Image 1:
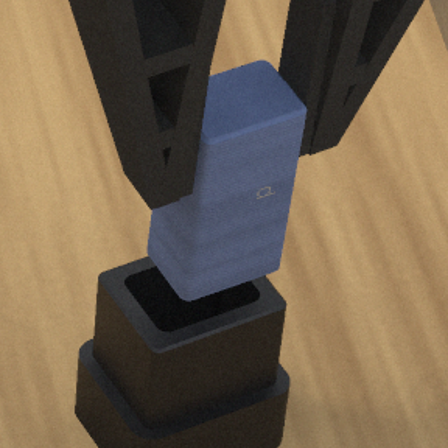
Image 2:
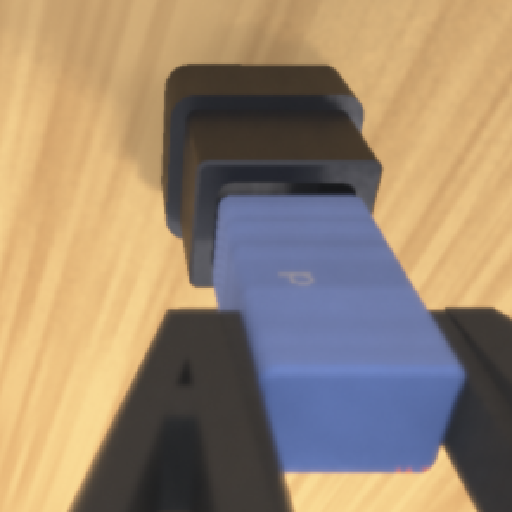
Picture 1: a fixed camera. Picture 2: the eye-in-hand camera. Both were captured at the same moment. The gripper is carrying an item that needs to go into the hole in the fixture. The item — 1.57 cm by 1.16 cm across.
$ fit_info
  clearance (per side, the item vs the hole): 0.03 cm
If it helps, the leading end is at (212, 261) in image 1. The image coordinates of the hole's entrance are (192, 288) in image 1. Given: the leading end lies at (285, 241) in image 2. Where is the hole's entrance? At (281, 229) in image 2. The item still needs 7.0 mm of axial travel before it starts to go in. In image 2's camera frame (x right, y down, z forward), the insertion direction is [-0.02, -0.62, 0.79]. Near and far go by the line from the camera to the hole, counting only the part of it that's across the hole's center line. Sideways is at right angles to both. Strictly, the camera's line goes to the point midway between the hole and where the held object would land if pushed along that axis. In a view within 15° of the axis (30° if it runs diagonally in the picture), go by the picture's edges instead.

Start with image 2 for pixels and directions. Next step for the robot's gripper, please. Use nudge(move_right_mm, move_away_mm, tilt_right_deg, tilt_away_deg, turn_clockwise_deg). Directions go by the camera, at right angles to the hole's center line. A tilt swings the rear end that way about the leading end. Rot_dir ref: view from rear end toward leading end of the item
nudge(0.1, 2.8, 0, 2, 0)
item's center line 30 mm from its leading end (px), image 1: (236, 101)
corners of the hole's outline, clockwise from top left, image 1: (119, 278), (221, 243), (264, 298), (162, 335)
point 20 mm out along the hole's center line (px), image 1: (203, 184)
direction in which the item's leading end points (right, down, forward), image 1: [-0.02, 0.64, 0.77]
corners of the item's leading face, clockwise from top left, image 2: (224, 198), (358, 198), (341, 281), (216, 280)
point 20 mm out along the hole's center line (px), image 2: (317, 328)
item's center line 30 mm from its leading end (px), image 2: (351, 422)
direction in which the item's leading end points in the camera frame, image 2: [-0.01, -0.59, 0.81]
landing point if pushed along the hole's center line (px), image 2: (274, 211)
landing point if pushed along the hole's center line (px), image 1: (208, 297)
